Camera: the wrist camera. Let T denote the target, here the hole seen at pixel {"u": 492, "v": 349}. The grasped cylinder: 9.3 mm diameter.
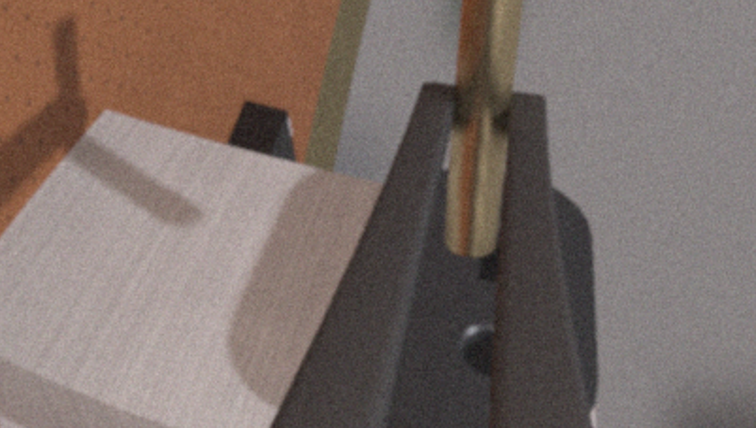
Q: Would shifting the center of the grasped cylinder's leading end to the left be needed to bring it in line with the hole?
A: no

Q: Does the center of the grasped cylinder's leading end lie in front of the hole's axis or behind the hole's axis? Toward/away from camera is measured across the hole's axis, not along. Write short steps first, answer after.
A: Leading end at [470, 240], hole at [492, 349]
Gap along the axis ≈ 17.1 mm
Pushed straight in, it lands at [458, 300]
Its miss has a component of 40.2 px away from the viewer
Scale that way ≈ 3.99 px/mm
Offset = 40.2 / 3.99 = 10.1 mm
=> behind

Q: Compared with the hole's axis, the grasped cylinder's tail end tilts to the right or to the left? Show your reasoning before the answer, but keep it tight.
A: Leading end at [470, 240]
30 mm back along its center line: [483, 92]
If it were straight, that would be at [499, 106]
The difference has a component of 19.2 px to the left
At about 6.35 px/mm, that's 19.2 / 6.35 = 3.0 mm
Its tail end leans asin(3.0 / 30) = 6° that way, so its leading end points to the right
=> left

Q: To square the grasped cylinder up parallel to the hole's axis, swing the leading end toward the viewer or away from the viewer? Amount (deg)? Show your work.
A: Leading end at [470, 240]
30 mm back along its center line: [483, 92]
If it were straight, that would be at [499, 106]
The difference has a component of 10.6 px away from the viewer
At about 3.5 px/mm, that's 10.6 / 3.5 = 3.0 mm
Its tail end leans asin(3.0 / 30) = 6° that way, so its leading end points toward the viewer
=> 6° away
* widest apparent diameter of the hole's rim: 59 px
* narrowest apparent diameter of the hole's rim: 45 px
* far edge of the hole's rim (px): [496, 328]
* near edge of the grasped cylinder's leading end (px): [465, 256]
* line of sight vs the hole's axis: 37°
